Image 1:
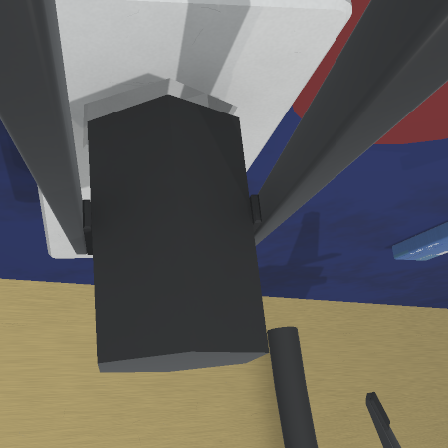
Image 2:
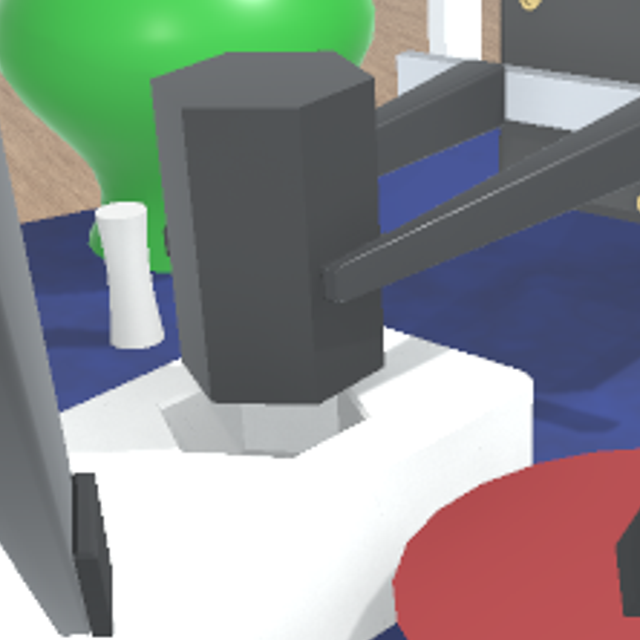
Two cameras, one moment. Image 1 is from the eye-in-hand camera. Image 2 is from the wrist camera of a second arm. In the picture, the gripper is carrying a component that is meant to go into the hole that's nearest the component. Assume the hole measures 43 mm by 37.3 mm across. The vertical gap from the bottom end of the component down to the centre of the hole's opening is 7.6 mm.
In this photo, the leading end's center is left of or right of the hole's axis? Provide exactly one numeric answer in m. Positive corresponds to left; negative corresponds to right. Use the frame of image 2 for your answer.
-0.005

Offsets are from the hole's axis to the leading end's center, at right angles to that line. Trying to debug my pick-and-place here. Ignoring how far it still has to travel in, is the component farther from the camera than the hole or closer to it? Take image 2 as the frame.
Farther

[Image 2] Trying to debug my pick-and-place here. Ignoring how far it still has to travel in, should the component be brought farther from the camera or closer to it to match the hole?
Closer

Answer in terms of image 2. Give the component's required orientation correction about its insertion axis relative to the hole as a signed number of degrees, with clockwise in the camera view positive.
4°

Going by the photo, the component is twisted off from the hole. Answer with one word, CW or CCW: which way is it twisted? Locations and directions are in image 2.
CCW

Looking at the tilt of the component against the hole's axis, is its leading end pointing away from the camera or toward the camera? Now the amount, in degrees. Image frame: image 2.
0°

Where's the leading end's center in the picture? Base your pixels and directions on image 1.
(160, 141)

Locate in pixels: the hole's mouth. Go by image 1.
(155, 128)

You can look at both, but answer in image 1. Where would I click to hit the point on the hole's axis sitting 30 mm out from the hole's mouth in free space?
(163, 233)

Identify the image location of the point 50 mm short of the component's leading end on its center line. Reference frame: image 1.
(176, 335)

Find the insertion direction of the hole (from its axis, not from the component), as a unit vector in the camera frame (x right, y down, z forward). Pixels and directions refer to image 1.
[-0.06, -0.96, 0.27]

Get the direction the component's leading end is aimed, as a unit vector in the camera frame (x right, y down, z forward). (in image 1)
[-0.07, -0.96, 0.27]

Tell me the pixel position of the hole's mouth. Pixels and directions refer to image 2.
(262, 410)

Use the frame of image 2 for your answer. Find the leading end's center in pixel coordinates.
(282, 364)

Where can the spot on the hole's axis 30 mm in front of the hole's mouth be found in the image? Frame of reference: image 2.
(250, 268)

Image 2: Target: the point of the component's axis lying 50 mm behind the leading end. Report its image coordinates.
(263, 114)

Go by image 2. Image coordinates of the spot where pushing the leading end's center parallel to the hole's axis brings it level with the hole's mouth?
(284, 398)

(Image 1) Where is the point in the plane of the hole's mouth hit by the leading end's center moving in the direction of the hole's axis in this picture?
(158, 115)
